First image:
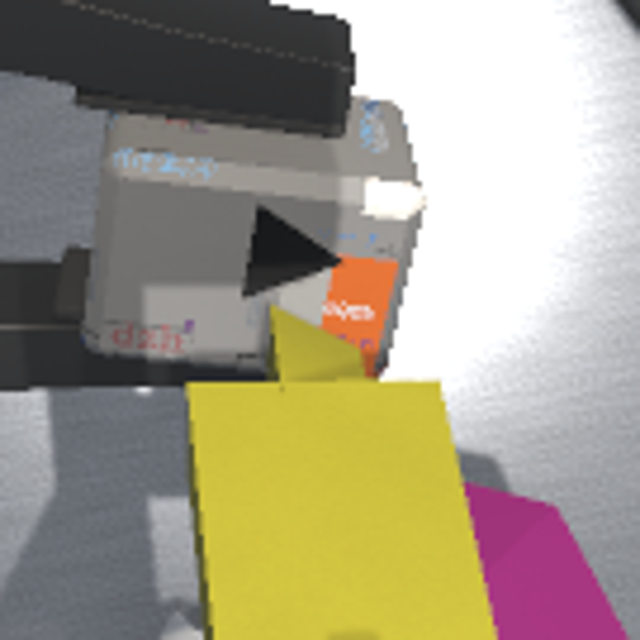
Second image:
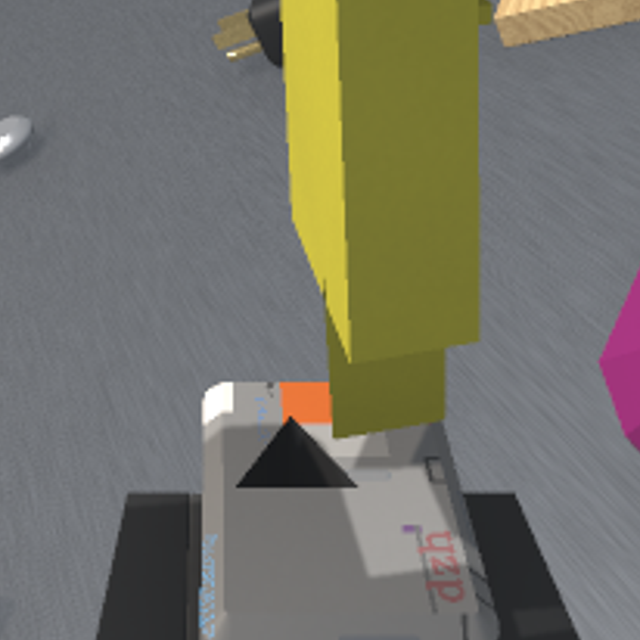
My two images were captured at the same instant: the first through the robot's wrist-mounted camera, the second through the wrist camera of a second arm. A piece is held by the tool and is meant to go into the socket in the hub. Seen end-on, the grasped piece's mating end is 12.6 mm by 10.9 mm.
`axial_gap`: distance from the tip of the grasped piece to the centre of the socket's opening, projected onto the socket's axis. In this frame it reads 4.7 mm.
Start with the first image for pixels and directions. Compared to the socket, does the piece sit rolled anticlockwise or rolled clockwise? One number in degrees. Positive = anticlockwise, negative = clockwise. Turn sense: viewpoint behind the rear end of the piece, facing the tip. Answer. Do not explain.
8

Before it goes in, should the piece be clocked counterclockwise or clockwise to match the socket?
clockwise

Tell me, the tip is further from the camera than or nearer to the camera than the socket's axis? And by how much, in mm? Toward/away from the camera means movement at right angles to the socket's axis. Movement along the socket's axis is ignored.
10 mm further

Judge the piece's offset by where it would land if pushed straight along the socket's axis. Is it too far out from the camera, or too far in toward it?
Too far out from the camera, 10 mm.

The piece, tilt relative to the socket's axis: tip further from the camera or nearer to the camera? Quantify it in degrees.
6 degrees further

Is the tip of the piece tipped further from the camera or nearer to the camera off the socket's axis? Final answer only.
Further

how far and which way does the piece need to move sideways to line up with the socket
1 mm left

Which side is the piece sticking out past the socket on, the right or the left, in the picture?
right

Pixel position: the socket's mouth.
(281, 255)

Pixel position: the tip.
(298, 347)

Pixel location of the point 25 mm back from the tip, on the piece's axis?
(317, 462)

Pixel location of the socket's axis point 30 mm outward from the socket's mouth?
(295, 408)

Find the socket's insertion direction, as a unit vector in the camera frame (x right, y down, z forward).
[0.00, -0.53, 0.84]

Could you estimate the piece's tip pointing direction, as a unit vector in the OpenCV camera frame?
[-0.02, -0.44, 0.90]

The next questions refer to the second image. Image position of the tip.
(380, 409)

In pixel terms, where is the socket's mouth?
(294, 461)

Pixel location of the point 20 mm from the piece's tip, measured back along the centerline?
(375, 261)

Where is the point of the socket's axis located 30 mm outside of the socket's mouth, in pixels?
(307, 234)

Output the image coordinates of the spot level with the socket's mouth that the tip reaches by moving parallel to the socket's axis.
(377, 441)

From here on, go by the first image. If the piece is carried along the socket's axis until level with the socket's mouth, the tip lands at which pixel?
(296, 325)

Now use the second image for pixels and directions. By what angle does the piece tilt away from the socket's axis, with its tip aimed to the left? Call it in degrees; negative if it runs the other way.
-6

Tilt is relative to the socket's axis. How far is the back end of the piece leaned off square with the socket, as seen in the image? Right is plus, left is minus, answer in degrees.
-6°

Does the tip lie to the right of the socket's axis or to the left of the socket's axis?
Right
